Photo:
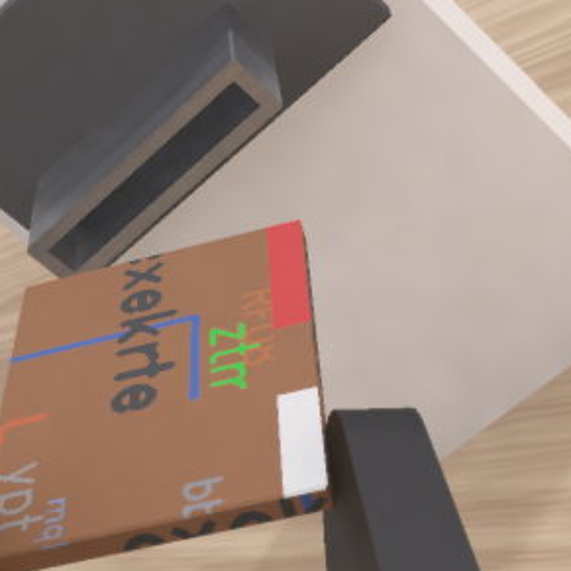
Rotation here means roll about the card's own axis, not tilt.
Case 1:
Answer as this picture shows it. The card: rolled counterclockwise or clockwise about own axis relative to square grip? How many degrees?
17° counterclockwise
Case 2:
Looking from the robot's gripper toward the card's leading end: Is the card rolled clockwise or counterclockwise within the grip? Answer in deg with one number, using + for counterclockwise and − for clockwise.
+17
